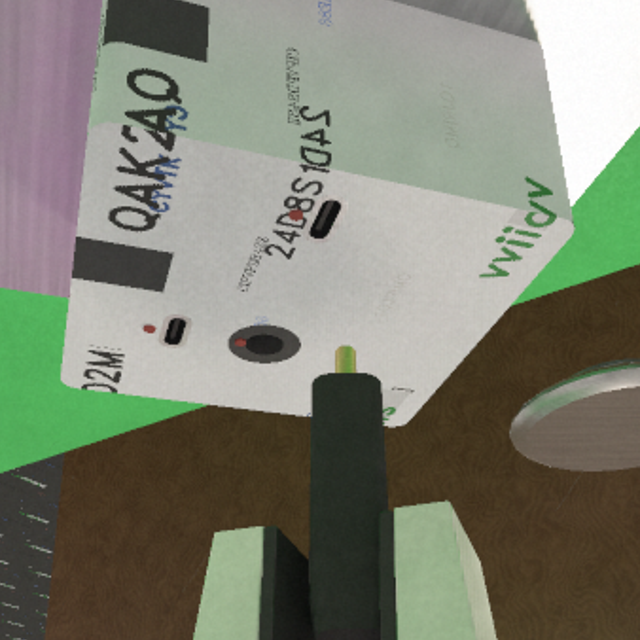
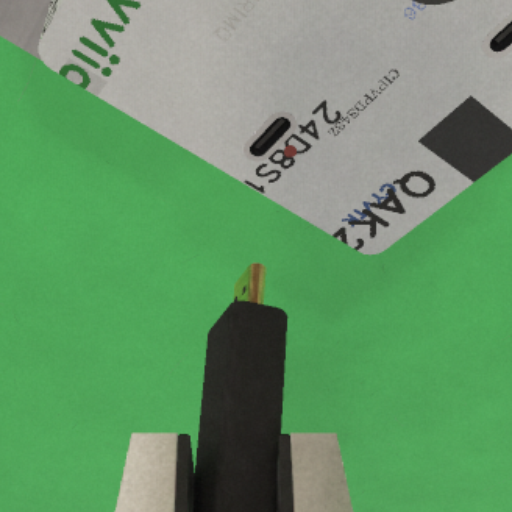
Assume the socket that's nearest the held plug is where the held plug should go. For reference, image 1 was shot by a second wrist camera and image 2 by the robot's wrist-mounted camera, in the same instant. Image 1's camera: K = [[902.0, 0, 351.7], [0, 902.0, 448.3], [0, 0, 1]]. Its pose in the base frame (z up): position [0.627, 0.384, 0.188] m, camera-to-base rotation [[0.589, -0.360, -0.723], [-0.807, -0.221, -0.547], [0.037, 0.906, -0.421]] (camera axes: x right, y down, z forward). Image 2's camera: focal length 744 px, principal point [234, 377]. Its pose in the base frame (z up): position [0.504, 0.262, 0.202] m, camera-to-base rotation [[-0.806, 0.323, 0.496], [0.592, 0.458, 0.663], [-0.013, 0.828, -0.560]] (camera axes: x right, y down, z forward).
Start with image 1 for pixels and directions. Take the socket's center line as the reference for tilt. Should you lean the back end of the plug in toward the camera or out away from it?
away
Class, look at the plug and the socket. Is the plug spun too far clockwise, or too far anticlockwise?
anticlockwise
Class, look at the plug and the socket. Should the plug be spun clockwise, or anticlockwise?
clockwise
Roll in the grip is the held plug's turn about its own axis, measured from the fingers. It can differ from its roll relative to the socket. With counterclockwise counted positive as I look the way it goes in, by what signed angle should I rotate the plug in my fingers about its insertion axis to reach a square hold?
18°
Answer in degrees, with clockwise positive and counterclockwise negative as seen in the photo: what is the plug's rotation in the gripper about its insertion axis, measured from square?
+18°
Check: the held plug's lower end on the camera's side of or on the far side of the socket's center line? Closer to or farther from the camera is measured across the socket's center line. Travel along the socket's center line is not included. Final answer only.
Camera's side
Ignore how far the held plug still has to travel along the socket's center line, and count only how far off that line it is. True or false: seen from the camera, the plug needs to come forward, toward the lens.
False
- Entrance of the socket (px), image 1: [324, 219]
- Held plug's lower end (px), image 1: [345, 368]
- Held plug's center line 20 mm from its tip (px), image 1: [347, 497]
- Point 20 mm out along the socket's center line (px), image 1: [328, 342]
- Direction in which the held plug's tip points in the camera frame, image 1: [-0.02, -0.76, 0.65]
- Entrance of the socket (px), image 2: [269, 137]
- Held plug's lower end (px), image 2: [250, 275]
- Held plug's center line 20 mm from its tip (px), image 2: [239, 412]
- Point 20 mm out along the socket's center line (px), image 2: [271, 229]
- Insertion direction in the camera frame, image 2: [0.01, -0.83, 0.56]
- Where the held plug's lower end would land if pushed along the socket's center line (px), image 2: [250, 152]
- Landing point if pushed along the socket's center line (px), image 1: [338, 201]
